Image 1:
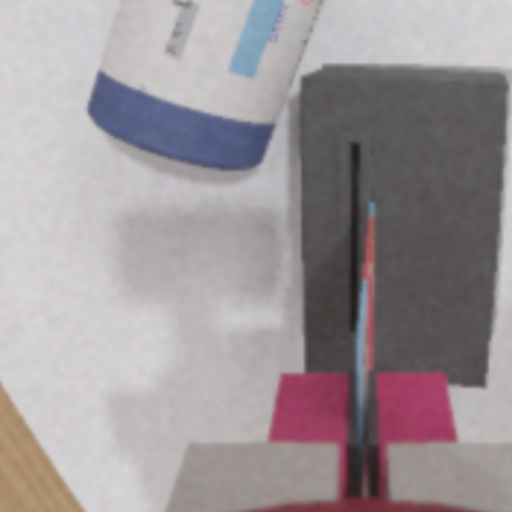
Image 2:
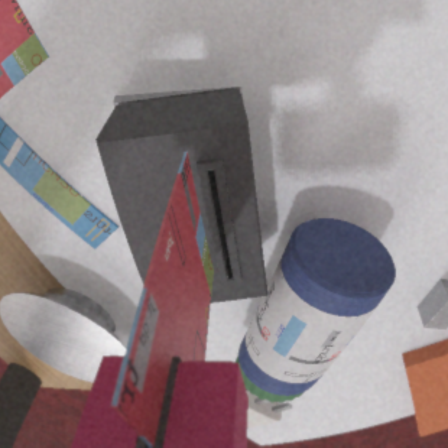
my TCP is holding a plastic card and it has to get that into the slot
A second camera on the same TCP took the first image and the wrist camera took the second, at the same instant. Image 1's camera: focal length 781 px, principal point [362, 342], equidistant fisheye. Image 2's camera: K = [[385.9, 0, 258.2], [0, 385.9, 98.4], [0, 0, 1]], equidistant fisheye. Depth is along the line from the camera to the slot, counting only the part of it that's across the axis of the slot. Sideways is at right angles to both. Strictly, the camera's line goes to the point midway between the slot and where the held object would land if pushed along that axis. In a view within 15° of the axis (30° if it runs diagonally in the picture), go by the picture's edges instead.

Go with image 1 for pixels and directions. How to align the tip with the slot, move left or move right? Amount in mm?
10.5 mm left

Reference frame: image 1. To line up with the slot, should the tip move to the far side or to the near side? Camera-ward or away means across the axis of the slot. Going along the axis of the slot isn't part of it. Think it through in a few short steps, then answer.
Image 1: tip at [372, 297], slot at [353, 242]
Image 2: tip at [200, 217], slot at [221, 231]
Let g be the gap along the axis, d the offset away from image 1's camera, and s the offset to the right in image 1
s ≈ 10.5 mm
In image 1 it looks 11.1 mm out along the axis: 0.33 g + 0.94 d - 0.07 s = 11.1
In image 2 it looks -5.6 mm out along the axis: 0.63 g - 0.75 d - 0.22 s = -5.6
Solving: g = 6.9 mm, d = 10.2 mm
Answer: Near side

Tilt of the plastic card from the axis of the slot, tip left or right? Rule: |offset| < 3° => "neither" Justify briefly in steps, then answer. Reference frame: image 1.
Tip at [372, 297]
50 mm back along its center line: [366, 383]
If it were straight, that would be at [341, 382]
The difference has a component of 23.8 px right
At about 4.69 px/mm, that's 23.8 / 4.69 = 5.1 mm
Its back end leans asin(5.1 / 50) = 6° that way, so its tip points left
Answer: Left
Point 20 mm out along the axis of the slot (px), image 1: [341, 266]
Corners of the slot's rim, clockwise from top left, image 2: [207, 172], [214, 171], [233, 279], [228, 279]
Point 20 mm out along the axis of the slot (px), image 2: [224, 266]
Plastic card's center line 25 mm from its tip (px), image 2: [191, 265]
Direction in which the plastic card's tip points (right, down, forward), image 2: [-0.02, -0.34, 0.94]
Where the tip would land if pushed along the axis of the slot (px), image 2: [200, 206]
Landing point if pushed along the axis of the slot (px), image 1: [375, 288]

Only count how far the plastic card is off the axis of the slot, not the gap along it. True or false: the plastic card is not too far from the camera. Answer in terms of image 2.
True

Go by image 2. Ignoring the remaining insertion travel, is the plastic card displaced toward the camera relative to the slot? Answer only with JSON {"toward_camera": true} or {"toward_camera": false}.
{"toward_camera": true}
